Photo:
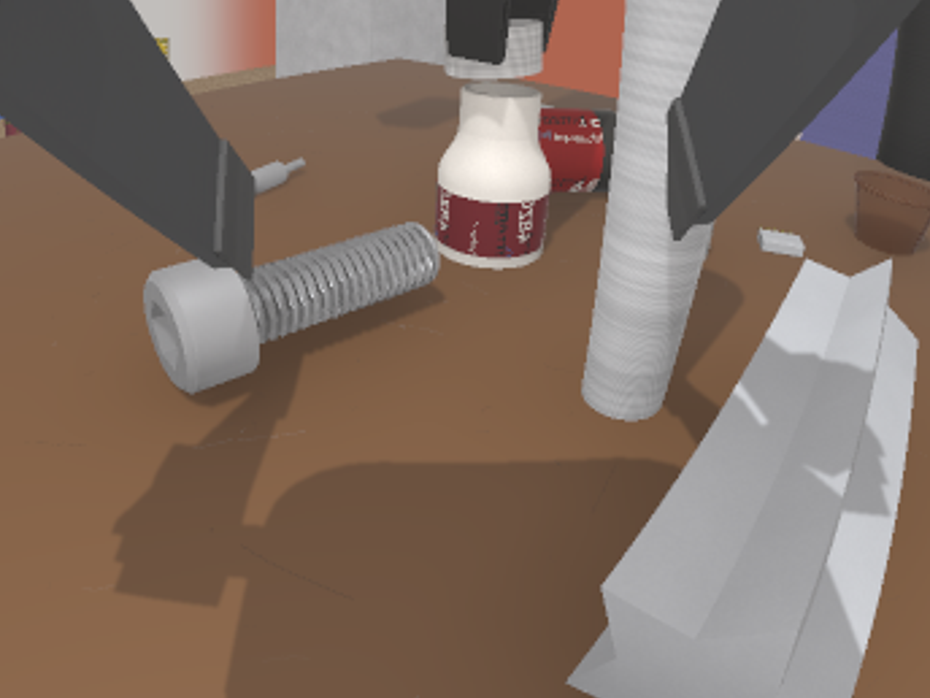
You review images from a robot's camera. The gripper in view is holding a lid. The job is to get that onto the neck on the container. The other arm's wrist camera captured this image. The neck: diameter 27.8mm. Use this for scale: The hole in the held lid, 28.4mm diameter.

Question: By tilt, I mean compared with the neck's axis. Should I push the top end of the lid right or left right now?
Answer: Right
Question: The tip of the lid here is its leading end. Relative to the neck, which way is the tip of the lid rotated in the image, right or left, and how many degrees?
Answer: Right, 7 degrees
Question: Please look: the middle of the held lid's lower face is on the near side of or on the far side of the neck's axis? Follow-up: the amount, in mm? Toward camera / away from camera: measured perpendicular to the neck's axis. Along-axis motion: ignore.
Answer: Can't tell exactly from this view: probably between 11.0 mm to the near side and 10.0 mm to the far side. I'd look again from closer, or from another side.
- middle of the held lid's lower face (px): (494, 70)
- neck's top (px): (501, 89)
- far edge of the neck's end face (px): (502, 82)
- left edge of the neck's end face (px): (463, 86)
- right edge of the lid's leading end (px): (542, 69)
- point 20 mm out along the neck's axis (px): (506, 31)
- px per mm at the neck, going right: 2.9
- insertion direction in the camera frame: [-0.06, 0.93, 0.37]
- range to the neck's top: 23.5 cm
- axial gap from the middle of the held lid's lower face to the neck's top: 6.2 mm
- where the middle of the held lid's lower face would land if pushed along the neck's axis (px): (492, 88)
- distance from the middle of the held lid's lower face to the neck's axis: 3.2 mm
